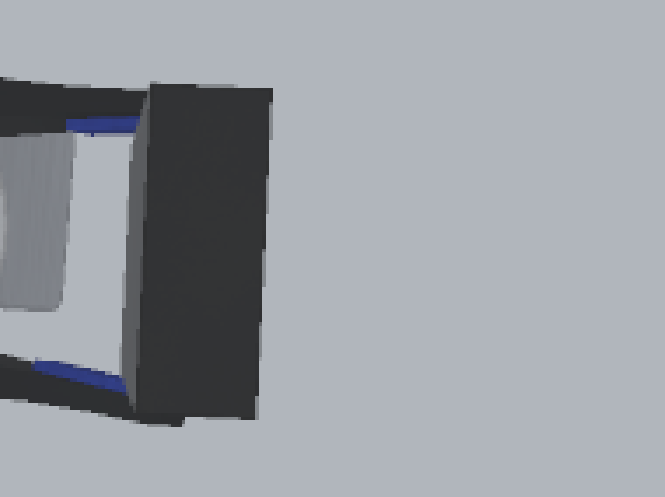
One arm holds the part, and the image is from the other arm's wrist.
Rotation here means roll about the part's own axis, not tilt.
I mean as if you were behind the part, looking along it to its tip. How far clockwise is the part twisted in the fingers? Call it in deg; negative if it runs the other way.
5
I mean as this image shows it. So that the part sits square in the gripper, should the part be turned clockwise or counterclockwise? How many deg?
Clockwise, 5°
